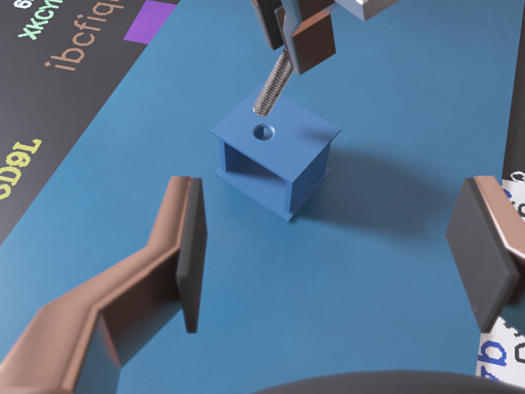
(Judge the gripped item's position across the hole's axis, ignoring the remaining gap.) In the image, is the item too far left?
Yes
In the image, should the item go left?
No
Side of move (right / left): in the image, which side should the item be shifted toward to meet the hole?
Right
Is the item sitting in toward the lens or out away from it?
out
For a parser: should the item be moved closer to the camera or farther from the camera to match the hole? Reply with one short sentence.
It should be moved closer to the camera.
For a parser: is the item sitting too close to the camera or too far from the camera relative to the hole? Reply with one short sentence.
It is too far from the camera.
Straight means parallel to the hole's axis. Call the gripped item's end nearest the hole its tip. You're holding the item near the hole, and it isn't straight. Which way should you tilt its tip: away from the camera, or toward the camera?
toward
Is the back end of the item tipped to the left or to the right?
right
